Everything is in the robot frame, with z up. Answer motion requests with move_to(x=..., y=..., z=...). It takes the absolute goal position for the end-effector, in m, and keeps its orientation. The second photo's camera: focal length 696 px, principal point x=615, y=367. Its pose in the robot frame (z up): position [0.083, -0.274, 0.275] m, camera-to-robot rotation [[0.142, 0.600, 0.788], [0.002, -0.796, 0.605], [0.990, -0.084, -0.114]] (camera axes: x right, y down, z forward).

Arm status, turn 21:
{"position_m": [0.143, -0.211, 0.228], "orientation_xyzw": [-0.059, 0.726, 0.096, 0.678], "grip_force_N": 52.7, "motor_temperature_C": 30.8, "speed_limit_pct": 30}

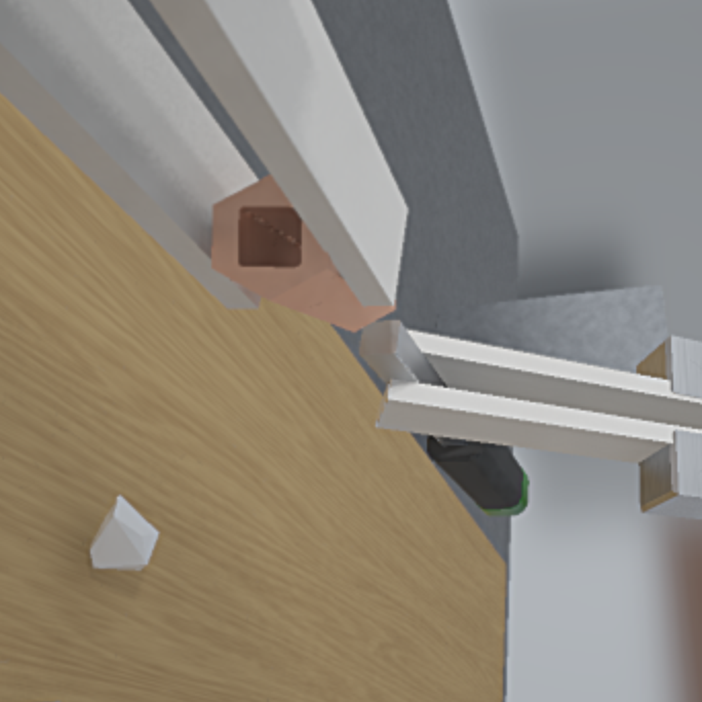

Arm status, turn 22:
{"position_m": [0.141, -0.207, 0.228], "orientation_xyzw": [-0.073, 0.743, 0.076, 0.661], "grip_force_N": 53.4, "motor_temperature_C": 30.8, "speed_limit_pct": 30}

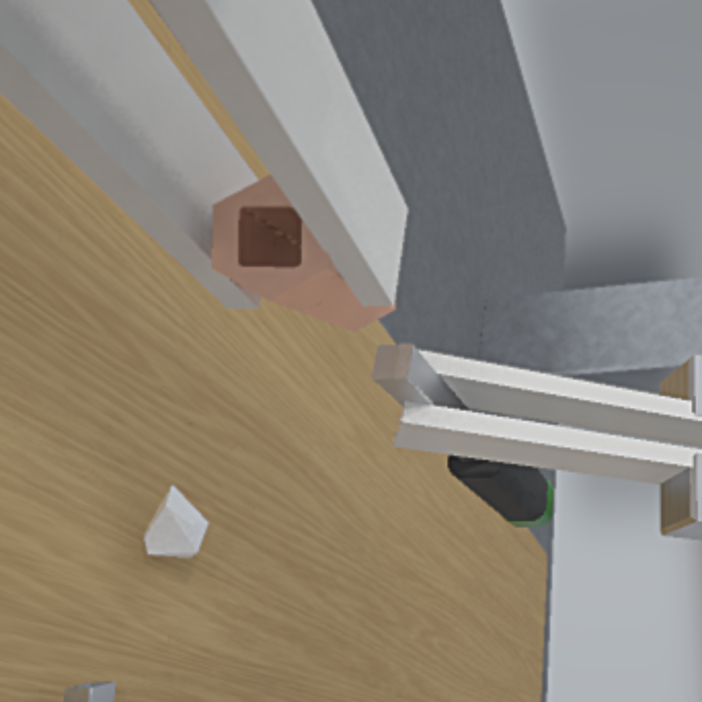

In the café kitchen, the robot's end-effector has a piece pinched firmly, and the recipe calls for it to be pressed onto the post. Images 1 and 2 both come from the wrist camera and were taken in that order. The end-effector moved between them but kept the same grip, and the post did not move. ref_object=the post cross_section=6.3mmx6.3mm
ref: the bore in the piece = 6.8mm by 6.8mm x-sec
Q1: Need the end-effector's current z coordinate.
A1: 0.228
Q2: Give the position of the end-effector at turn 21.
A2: [0.143, -0.211, 0.228]
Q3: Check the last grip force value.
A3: 53.4 N
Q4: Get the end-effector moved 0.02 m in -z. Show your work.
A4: Now at [0.141, -0.207, 0.228]
Move by [0.000, 0.000, -0.020]
x: 0.141 + 0.000 = 0.141
y: -0.207 + 0.000 = -0.207
z: 0.228 - 0.020 = 0.208
So: move_to(x=0.141, y=-0.207, z=0.208)
